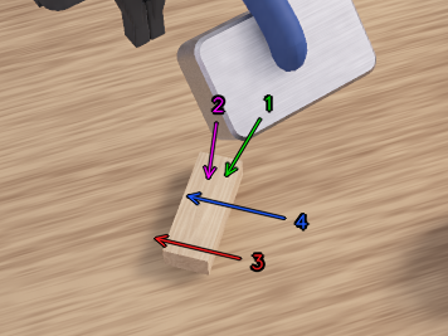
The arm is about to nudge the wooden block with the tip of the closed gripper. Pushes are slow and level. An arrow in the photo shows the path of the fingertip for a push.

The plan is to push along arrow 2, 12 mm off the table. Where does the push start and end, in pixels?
From [216, 123] to [208, 177]

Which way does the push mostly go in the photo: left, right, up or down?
down

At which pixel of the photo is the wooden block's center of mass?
[204, 211]

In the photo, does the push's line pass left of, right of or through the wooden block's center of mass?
Through it

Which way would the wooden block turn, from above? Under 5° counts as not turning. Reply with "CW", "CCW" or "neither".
neither
